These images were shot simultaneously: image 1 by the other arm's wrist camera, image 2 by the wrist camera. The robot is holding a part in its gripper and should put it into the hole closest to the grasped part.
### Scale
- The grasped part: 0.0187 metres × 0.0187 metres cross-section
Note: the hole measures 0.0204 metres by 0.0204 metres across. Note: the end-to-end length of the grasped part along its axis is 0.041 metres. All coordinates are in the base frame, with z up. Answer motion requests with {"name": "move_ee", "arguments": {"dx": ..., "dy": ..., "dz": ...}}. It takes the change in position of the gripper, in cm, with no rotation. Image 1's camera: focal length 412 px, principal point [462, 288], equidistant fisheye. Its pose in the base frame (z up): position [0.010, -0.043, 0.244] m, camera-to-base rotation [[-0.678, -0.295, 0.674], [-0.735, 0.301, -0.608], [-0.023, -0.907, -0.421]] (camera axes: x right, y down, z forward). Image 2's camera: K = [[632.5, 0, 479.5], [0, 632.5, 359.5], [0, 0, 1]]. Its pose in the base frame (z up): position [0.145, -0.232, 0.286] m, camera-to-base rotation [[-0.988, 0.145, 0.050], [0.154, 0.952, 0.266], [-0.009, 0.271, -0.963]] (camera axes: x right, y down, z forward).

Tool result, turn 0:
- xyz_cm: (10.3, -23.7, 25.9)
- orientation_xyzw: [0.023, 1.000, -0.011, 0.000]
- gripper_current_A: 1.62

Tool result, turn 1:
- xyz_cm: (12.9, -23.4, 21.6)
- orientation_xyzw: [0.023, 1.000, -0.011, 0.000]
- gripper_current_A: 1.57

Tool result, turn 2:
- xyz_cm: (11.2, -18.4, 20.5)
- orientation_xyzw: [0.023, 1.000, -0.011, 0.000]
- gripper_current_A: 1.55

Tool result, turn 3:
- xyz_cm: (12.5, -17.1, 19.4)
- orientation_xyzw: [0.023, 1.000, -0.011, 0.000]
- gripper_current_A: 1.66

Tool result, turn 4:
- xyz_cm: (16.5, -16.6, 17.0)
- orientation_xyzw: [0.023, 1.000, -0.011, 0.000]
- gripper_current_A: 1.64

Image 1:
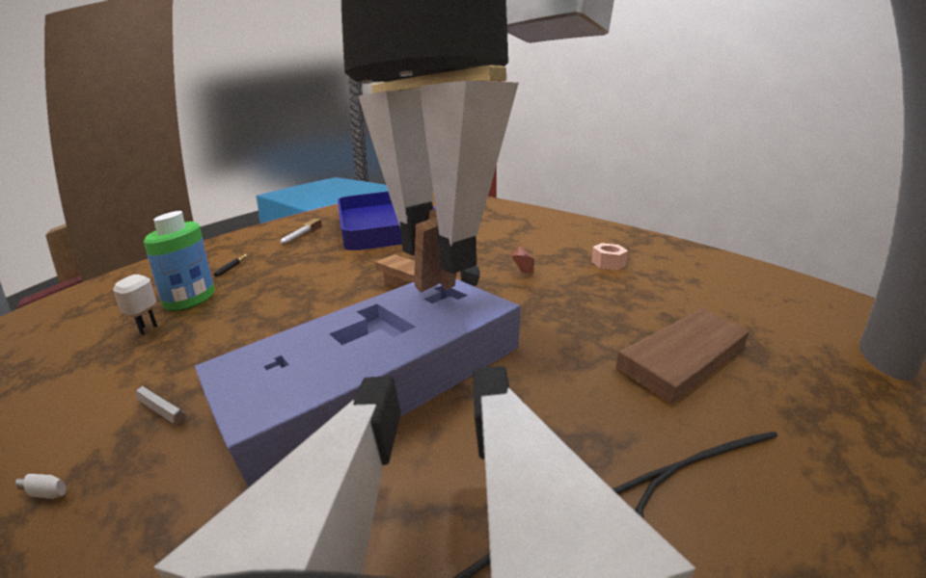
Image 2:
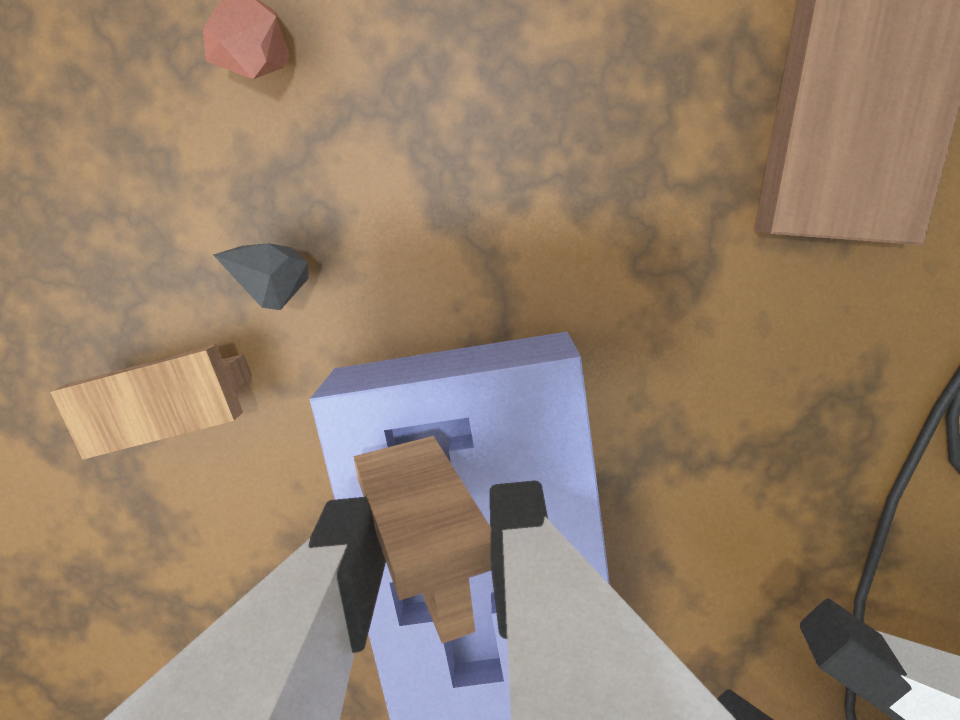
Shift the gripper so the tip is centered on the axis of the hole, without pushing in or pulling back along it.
{"name": "move_ee", "arguments": {"dx": -0.8, "dy": -0.1, "dz": 0.0}}
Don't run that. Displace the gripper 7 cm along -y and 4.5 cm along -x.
{"name": "move_ee", "arguments": {"dx": -4.5, "dy": -7.0, "dz": 0.0}}
